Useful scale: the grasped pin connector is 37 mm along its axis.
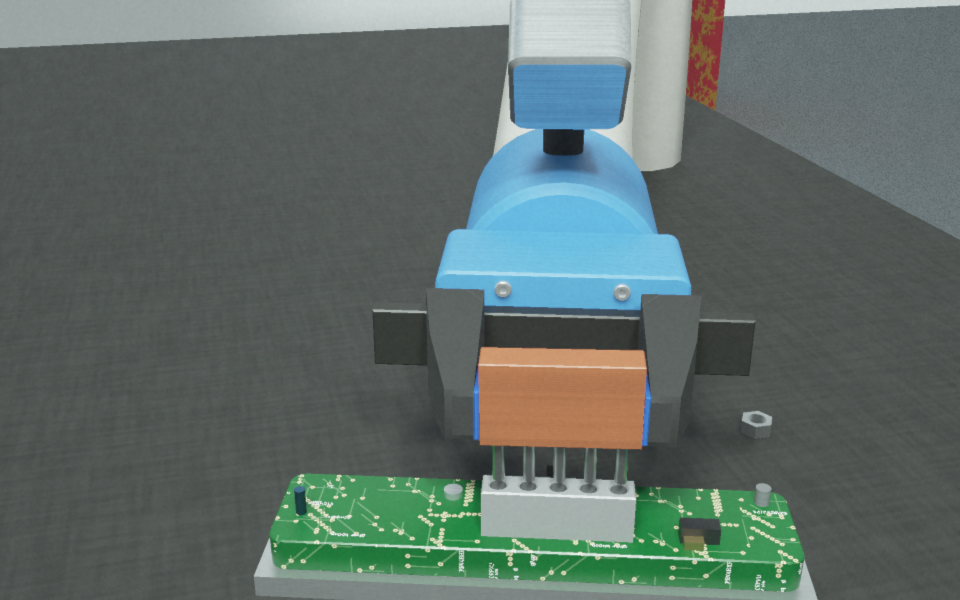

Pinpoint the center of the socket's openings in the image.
(558, 486)

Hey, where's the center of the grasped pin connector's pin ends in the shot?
(559, 479)

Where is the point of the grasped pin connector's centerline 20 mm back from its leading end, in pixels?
(560, 415)

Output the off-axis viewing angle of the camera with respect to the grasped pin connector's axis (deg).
54

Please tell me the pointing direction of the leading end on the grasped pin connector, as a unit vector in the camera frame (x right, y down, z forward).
[0.01, 0.90, 0.44]

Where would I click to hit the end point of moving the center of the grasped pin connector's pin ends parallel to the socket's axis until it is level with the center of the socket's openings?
(559, 488)

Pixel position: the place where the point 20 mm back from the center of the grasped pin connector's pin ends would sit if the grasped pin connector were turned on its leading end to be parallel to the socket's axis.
(561, 413)

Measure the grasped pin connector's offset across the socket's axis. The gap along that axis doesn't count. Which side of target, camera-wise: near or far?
Near.

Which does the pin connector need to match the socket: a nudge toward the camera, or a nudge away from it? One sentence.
It needs a nudge away from the camera.

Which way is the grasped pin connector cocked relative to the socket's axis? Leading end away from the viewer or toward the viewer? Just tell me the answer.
Away
